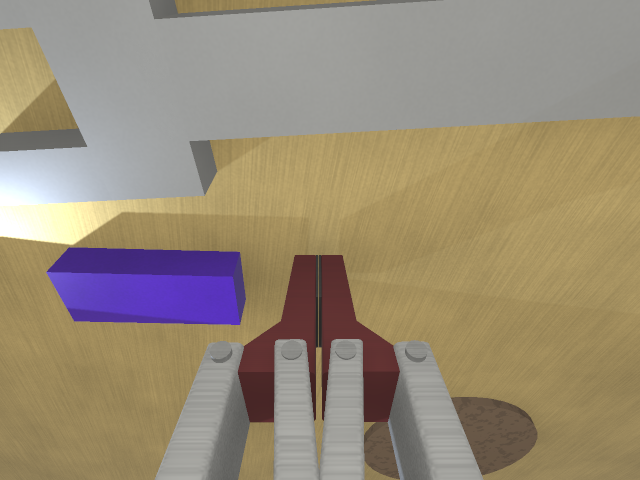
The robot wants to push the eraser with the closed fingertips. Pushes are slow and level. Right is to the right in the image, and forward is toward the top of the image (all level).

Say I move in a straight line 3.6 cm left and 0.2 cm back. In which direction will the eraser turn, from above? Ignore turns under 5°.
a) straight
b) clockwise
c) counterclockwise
a

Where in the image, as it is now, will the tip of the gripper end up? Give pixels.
(206, 286)

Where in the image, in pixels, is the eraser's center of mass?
(156, 286)
